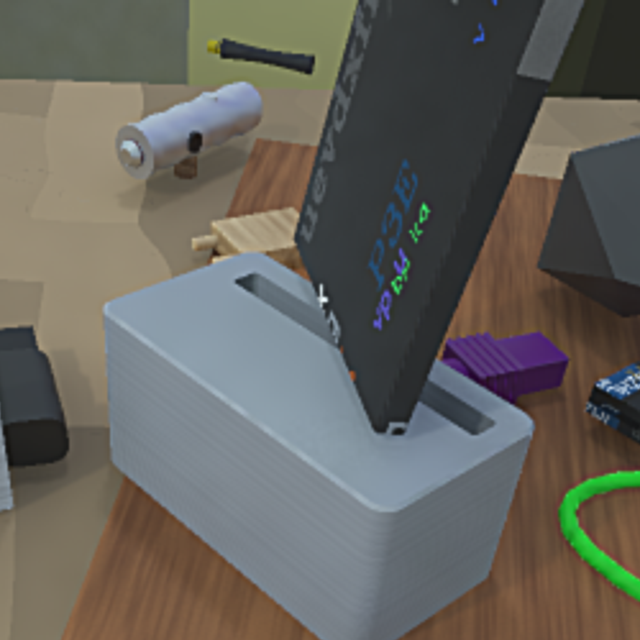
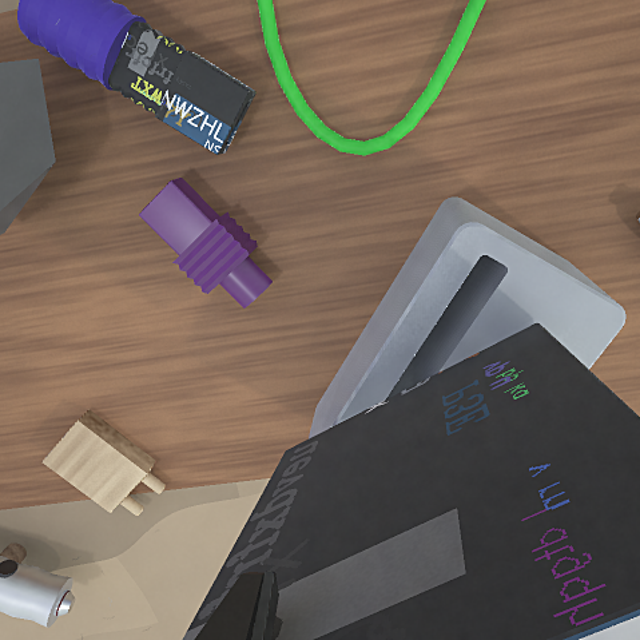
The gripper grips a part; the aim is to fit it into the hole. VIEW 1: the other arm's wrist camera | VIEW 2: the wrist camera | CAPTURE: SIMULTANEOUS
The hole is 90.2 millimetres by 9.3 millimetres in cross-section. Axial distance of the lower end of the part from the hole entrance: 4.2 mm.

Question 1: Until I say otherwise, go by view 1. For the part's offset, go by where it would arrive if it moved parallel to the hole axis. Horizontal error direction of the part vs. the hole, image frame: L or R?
L
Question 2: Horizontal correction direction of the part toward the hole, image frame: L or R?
R
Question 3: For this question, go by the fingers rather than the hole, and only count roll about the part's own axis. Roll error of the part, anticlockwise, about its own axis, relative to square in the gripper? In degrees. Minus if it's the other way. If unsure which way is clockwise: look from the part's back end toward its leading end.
28
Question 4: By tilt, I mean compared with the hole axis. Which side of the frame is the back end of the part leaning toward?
Right
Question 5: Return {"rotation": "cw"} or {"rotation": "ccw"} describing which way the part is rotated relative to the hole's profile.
{"rotation": "cw"}
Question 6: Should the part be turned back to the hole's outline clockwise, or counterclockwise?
counterclockwise
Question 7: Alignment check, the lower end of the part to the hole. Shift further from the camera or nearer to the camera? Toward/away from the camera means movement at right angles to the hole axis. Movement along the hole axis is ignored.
nearer
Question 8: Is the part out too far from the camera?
Yes
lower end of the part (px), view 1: [343, 327]
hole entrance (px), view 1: [355, 347]
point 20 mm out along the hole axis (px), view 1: [366, 276]
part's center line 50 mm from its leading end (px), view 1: [405, 137]
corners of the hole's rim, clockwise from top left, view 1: [231, 280], [256, 271], [498, 423], [474, 437]
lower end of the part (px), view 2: [411, 400]
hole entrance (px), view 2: [414, 381]
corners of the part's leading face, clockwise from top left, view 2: [283, 451], [538, 321], [551, 345], [296, 472]
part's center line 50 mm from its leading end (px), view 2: [409, 473]
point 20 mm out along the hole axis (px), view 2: [417, 413]
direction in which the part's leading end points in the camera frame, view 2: [0.12, -0.16, 0.98]
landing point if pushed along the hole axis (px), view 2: [411, 394]
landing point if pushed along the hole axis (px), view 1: [341, 341]
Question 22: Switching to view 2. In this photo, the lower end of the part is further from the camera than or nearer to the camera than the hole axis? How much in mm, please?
further, 4.2 mm
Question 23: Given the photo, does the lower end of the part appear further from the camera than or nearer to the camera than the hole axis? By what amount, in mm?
further, 4.2 mm
